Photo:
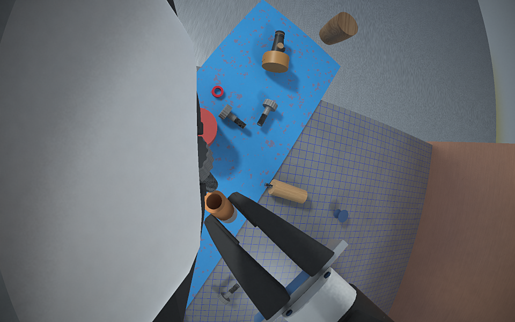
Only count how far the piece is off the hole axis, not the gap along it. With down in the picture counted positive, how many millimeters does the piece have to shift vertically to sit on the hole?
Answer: 8.0 mm
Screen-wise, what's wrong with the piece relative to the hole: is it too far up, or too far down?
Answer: It's too far up on the screen.
